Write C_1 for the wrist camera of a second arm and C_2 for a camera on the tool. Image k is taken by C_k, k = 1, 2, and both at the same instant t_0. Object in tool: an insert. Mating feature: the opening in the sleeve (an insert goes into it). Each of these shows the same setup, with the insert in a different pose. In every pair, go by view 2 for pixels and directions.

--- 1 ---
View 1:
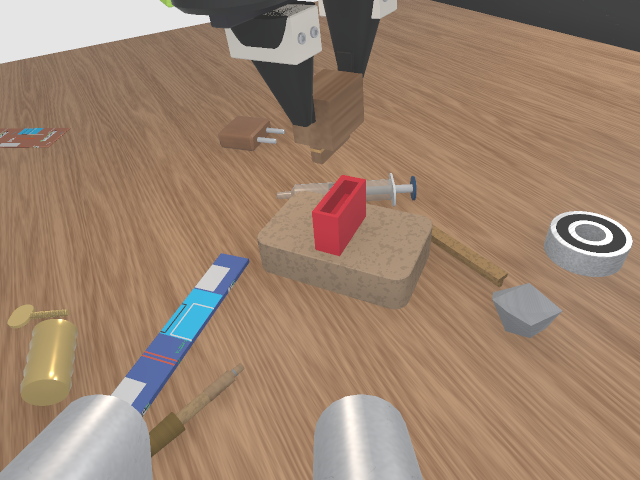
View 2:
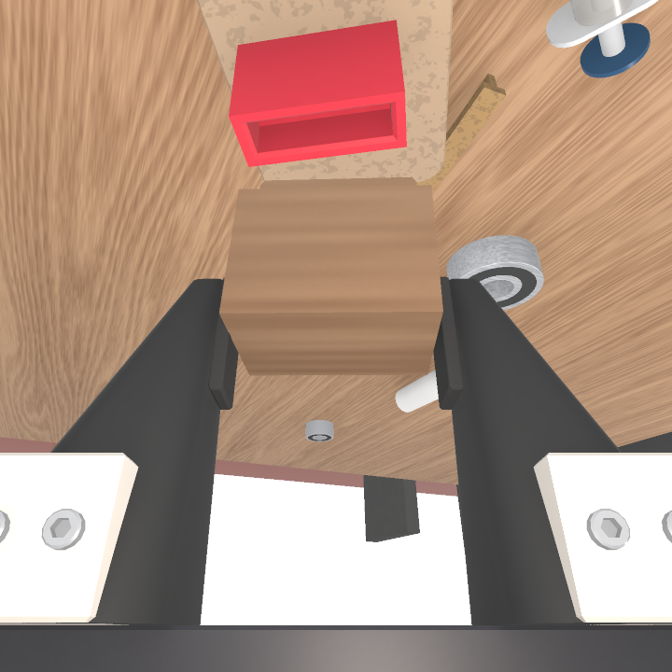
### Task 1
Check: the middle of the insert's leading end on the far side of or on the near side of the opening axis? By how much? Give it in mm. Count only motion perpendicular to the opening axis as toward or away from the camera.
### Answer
6.4 mm to the near side
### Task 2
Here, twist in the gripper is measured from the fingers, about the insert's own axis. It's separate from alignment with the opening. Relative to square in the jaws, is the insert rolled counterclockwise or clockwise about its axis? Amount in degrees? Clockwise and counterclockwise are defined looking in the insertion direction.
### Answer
3° counterclockwise
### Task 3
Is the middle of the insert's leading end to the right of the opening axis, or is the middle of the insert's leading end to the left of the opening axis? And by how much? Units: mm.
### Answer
3.7 mm right
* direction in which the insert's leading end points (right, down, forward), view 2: [0.02, -0.88, 0.48]

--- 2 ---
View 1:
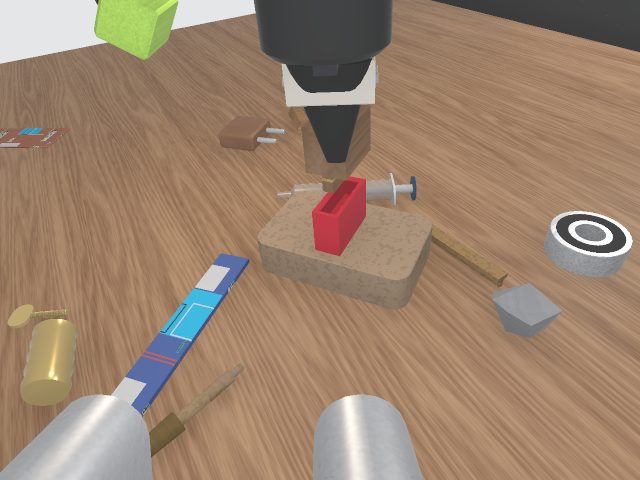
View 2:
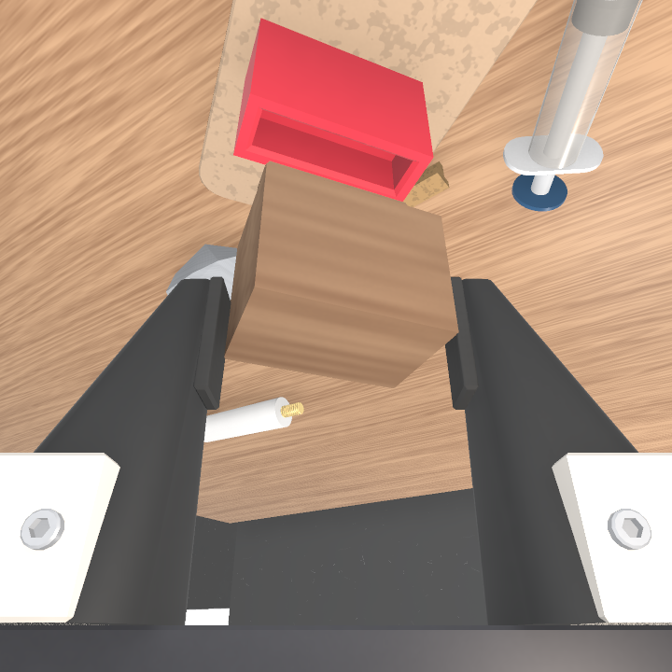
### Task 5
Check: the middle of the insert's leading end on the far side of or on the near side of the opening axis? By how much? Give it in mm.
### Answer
0.4 mm to the far side
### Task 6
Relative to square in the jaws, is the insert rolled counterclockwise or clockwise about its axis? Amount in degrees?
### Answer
22° clockwise
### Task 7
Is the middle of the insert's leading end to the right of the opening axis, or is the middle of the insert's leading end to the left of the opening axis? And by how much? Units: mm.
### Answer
0.4 mm right
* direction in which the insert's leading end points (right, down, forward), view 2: [0.00, -0.86, 0.52]

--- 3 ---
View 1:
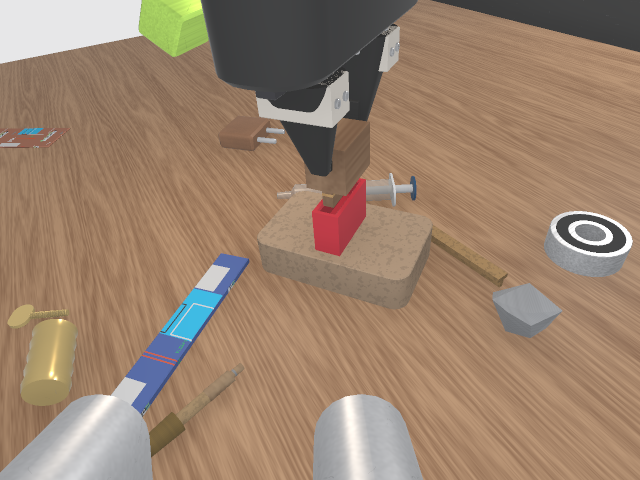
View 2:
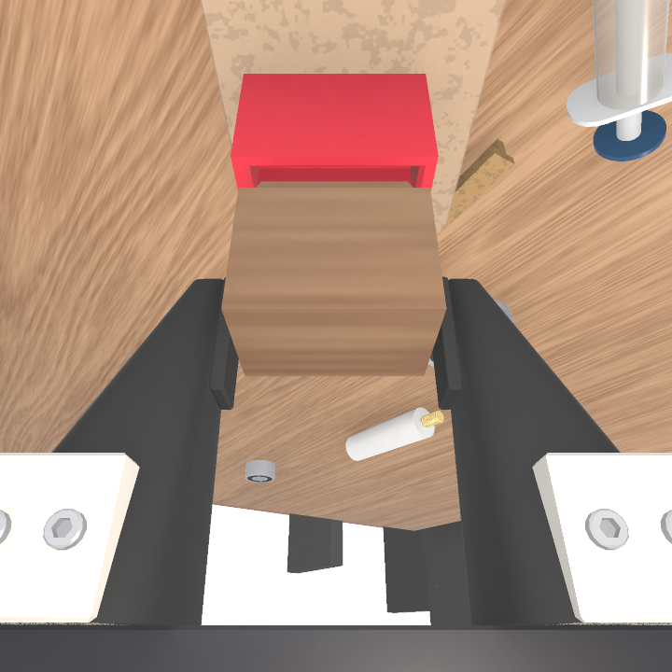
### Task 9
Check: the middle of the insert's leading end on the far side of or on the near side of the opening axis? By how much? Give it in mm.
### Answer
0.0 mm
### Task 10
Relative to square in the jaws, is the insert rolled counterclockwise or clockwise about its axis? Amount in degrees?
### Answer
0°
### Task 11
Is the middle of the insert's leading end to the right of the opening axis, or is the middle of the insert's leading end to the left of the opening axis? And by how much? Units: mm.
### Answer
0.0 mm
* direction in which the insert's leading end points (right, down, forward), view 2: [0.00, -0.86, 0.51]
